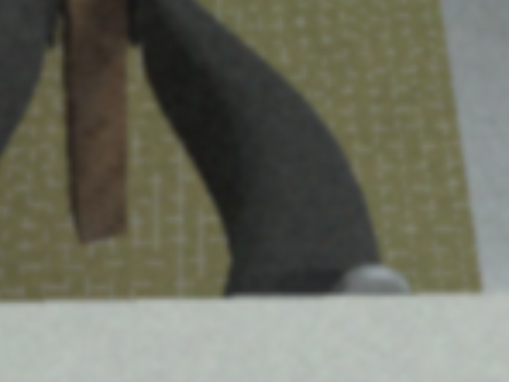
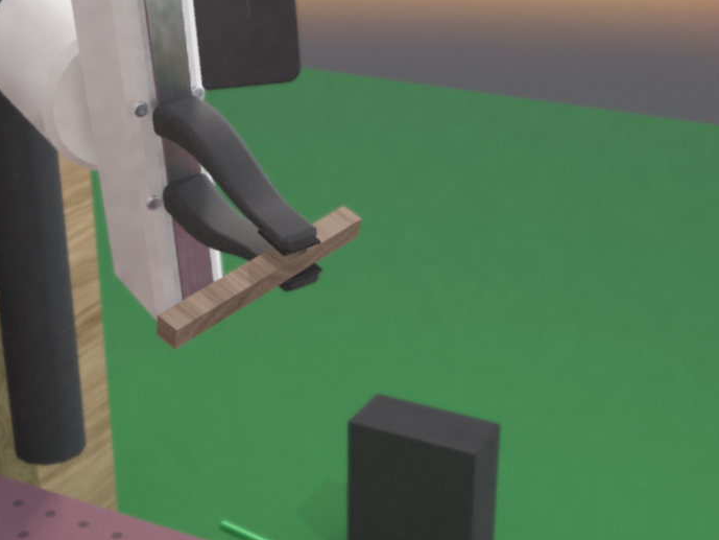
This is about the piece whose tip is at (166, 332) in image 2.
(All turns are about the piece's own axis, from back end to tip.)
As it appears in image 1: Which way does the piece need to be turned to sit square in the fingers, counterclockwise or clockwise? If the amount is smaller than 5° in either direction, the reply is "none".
clockwise

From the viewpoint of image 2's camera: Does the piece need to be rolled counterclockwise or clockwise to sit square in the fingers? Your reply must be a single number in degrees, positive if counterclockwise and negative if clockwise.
14.5
